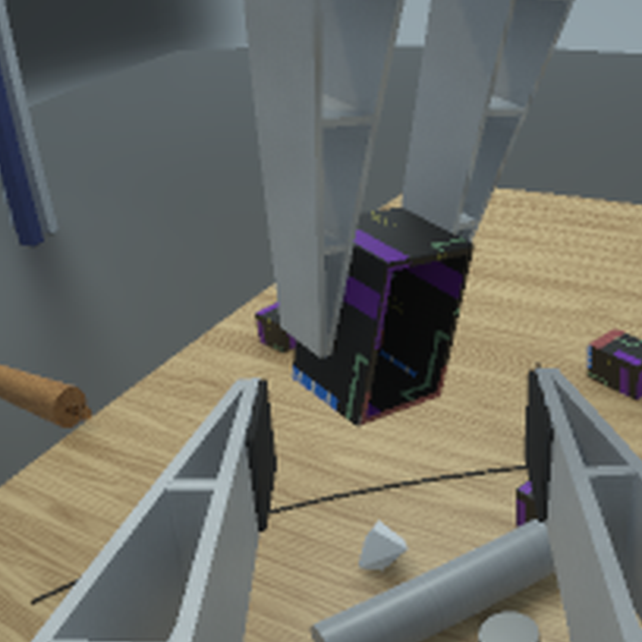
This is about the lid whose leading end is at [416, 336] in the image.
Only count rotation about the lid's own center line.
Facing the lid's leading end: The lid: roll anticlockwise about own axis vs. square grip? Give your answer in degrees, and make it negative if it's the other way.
-1
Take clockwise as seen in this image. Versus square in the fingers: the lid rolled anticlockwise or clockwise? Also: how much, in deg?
Clockwise, 1°
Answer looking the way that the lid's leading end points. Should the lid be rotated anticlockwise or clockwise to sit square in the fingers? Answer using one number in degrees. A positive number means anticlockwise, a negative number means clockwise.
-1
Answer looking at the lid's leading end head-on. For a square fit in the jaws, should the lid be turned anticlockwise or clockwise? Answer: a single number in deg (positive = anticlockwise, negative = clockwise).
1
